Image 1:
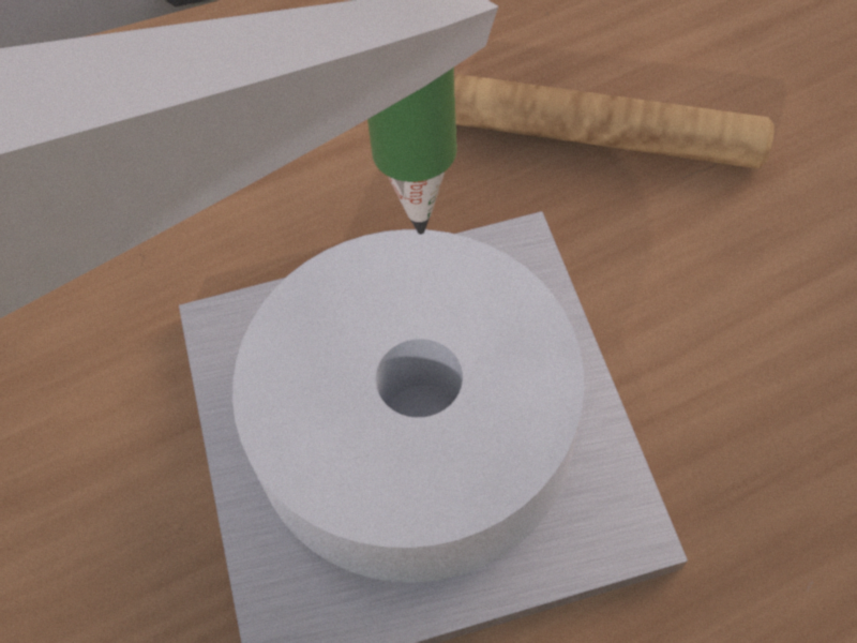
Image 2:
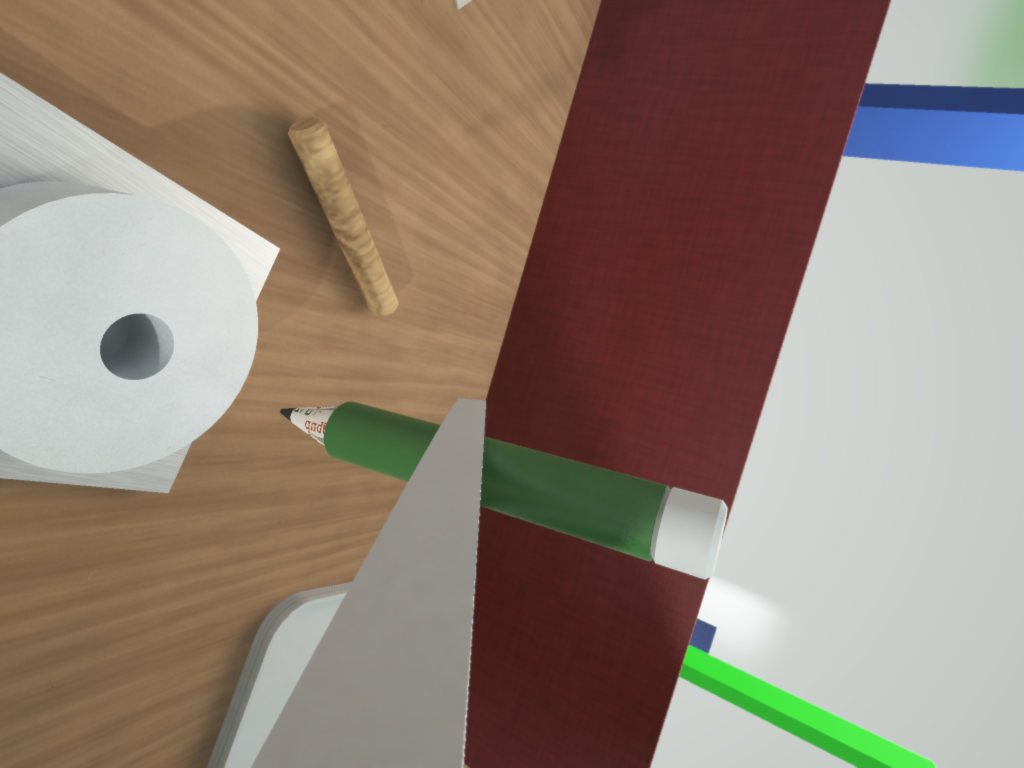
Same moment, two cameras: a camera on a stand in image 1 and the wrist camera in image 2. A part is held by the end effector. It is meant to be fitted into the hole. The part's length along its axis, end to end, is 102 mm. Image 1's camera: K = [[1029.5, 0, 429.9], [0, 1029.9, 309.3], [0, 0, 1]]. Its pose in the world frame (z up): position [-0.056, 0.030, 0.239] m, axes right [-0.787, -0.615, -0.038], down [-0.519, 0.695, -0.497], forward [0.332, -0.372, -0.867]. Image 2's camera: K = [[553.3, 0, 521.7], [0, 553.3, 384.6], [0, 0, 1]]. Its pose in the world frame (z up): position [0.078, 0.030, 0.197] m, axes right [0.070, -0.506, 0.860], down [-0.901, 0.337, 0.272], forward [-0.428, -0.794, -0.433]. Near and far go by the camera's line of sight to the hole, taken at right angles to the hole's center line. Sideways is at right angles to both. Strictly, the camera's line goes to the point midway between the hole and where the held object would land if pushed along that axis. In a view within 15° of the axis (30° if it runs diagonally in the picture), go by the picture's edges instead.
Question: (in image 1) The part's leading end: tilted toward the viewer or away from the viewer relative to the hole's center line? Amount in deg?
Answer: toward, 5°

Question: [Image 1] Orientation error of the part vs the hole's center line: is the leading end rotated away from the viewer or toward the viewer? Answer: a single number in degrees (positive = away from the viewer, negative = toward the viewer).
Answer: -5

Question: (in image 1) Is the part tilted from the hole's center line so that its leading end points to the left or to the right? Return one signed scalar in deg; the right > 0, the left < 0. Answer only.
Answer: 0
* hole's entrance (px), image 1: (419, 377)
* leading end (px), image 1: (421, 231)
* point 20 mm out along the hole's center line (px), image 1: (414, 334)
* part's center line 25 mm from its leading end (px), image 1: (412, 128)
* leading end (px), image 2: (282, 411)
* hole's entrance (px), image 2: (139, 347)
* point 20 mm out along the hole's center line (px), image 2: (181, 365)
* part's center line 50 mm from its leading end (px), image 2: (457, 463)
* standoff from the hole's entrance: 57.2 mm
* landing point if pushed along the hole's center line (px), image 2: (147, 352)
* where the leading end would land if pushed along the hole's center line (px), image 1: (432, 377)
